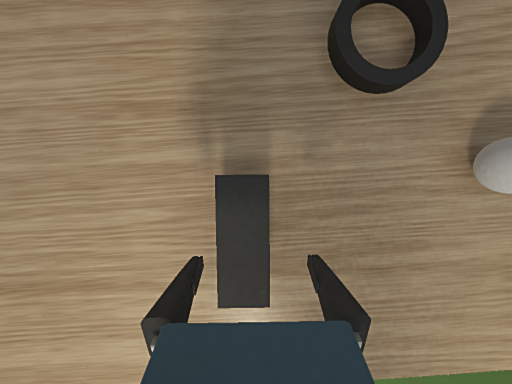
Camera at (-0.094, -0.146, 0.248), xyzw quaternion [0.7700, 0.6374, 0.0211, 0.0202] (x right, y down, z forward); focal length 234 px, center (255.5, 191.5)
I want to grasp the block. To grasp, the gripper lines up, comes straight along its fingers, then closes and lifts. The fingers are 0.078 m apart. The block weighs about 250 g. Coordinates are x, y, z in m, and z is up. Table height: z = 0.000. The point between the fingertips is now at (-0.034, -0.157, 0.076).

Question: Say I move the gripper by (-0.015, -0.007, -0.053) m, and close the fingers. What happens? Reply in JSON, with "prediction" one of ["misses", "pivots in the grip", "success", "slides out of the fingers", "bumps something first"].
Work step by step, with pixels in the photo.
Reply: Open fingertips: (205, 228) and (285, 227)
Their height above the table: 0.023 m
Way in: clear.
The fingers overlap it by 0.038 m from their tips.
Width at the pads: 0.044 m
Once gripped, the pads press on it head-on.
Weight: about 250 g
Center of mass: (244, 234)
The pads can hold that.
Answer: {"prediction": "success"}

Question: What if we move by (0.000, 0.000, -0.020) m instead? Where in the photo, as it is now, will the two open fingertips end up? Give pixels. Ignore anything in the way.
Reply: (208, 252) and (301, 251)

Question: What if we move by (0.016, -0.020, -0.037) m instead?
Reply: (194, 267) and (279, 266)

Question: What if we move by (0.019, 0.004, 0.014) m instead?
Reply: (209, 293) and (321, 292)

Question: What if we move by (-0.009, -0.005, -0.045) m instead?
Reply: (206, 235) and (289, 234)
